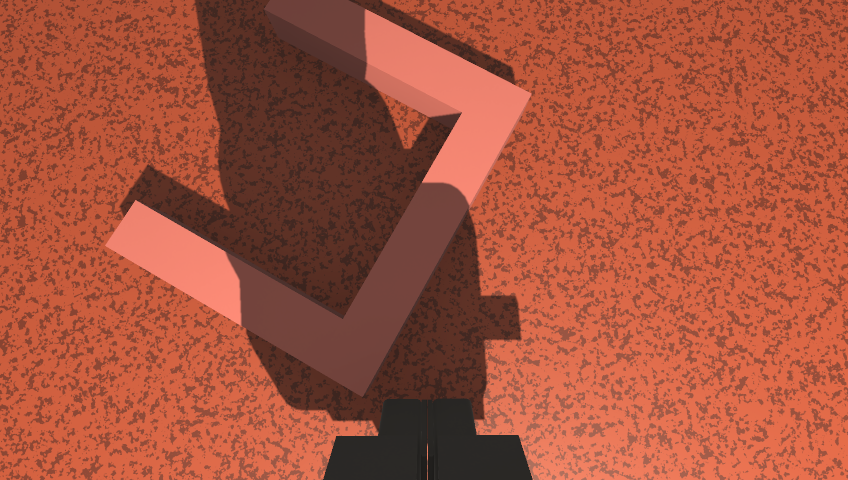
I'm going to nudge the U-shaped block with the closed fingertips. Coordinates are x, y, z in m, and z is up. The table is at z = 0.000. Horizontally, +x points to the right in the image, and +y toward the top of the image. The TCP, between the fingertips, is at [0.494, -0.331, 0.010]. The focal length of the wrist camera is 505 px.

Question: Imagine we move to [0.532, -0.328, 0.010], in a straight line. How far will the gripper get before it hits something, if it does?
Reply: All the way

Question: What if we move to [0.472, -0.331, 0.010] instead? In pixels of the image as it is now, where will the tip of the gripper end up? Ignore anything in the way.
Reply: [359, 431]
